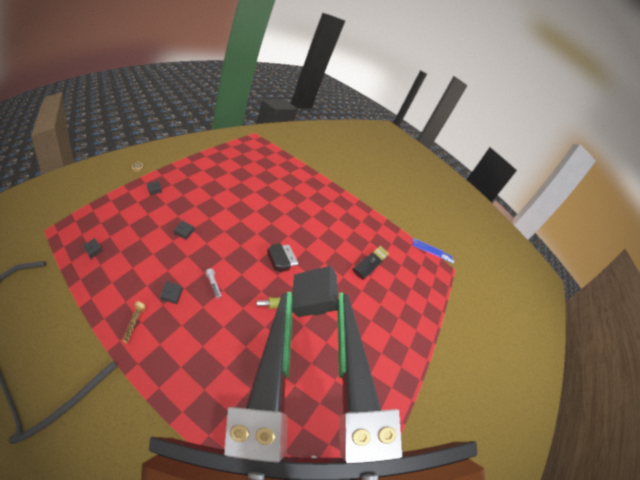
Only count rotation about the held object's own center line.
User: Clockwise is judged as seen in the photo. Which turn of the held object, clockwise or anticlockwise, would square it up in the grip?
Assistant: clockwise
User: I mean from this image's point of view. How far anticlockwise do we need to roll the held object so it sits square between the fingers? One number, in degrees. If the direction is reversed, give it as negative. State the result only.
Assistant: -25
